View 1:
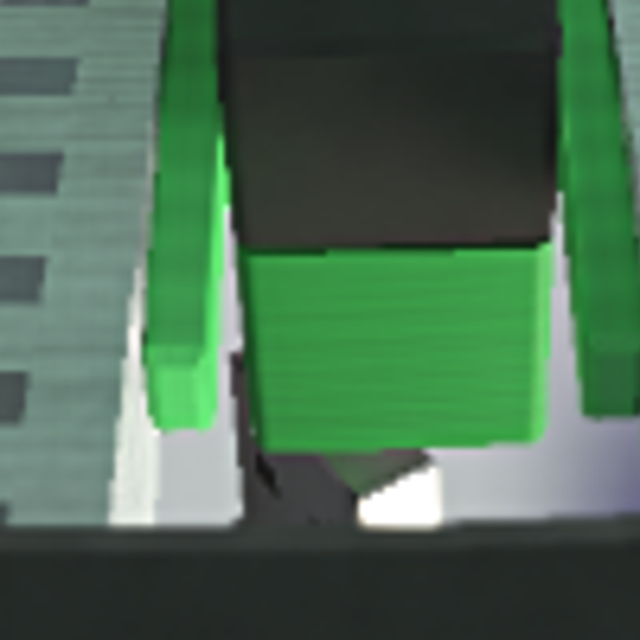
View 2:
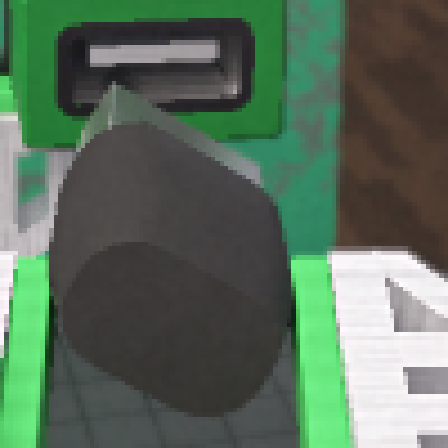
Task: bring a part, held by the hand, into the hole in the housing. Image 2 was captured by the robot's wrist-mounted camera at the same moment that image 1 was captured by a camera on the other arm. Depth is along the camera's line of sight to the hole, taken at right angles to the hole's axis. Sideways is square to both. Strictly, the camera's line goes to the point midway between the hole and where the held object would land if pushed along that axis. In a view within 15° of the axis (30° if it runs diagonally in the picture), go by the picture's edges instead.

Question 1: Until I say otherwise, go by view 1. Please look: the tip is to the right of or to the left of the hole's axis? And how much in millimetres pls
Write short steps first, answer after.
Tip at x=330, y=405, hole at x=394, y=276
Gap along the axis ≈ 9.1 mm
Pushed straight in, it lands at x=322, y=282
Its miss has a component of 71.9 px to the left
Scale that way ≈ 22.66 px/mm
Offset = 71.9 / 22.66 = 3.2 mm
=> Left, 3.2 mm
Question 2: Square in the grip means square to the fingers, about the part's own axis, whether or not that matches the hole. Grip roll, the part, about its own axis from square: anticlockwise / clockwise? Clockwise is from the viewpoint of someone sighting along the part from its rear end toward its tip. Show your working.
Across its tip, its midline runs from x=288, y=423 to x=370, y=387
Square in the fingers, that would run from x=281, y=406 to x=378, y=404
So it's rolled about 31° clockwise
=> Clockwise
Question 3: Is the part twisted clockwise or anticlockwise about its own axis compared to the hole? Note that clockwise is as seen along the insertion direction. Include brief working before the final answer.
Across its tip, its midline runs from x=288, y=423 to x=370, y=387
Matched to the hole, that would run from x=281, y=406 to x=378, y=404
So it's rolled about 31° clockwise
=> Clockwise
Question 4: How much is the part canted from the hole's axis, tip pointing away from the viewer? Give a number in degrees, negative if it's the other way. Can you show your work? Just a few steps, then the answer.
Tip at x=330, y=405
10 mm back along its center line: x=337, y=548
If it were straight, that would be at x=337, y=525
The difference has a component of 24.5 px toward the viewer
At about 16.32 px/mm, that's 24.5 / 16.32 = 1.5 mm
Its rear end leans asin(1.5 / 10) = 9° that way, so its tip points away from the viewer
=> 9
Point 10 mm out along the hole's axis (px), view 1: x=398, y=411
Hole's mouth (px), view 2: x=155, y=68
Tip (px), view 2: x=170, y=149
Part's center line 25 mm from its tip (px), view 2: x=170, y=300
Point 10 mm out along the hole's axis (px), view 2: x=176, y=110
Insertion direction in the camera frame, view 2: [-0.16, -0.28, 0.95]
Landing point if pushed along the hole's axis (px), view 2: x=152, y=109
